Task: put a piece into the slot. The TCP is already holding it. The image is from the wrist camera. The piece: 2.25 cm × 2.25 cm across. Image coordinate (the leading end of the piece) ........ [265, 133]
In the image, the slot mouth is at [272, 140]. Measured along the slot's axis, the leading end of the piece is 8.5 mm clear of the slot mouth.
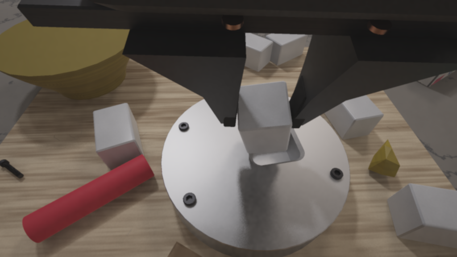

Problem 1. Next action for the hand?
Swing the piece's tail end 6 degrees right and 20 degrees to the far side, pivoting on its tip. Twist it 11 degrees counterclockwise, as seen from its tail end. Move the piece 5 mm right and 3 mm to the far side. Then push it straight in.
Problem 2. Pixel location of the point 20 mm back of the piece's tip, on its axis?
[264, 119]
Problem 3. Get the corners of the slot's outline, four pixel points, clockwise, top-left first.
[243, 125], [286, 119], [303, 156], [255, 164]
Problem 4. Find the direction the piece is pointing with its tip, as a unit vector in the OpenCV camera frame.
[0.18, 0.37, 0.91]
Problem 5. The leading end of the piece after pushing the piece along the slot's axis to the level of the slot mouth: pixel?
[263, 142]
